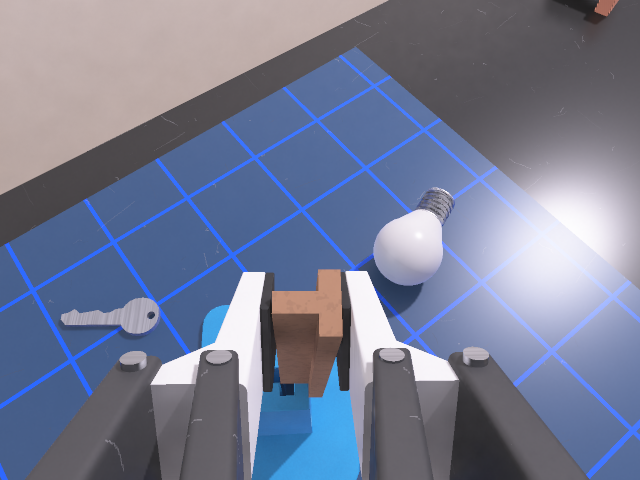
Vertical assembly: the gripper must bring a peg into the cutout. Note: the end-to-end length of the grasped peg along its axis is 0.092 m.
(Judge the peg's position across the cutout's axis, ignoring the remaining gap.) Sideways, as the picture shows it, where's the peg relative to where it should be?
Too far right
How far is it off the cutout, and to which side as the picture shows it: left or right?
10.3 mm to the right
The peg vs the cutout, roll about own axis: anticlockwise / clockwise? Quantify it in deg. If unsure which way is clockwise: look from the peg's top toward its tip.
clockwise, 2 deg
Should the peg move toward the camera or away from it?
away
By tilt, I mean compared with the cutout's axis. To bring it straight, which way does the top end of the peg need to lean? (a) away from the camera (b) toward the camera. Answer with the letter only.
a
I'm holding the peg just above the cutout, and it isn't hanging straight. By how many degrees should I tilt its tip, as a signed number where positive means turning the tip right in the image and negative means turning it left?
2°
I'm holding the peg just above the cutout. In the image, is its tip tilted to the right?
No
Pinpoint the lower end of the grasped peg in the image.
(301,376)
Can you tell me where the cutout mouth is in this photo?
(273,375)
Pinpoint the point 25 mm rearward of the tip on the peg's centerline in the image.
(302,362)
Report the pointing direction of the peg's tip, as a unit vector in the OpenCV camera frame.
[-0.04, 0.41, 0.91]
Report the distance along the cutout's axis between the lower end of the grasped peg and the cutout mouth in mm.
3.5 mm
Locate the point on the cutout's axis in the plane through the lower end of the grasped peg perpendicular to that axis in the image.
(272,372)
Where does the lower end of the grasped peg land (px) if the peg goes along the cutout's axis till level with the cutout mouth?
(301,378)
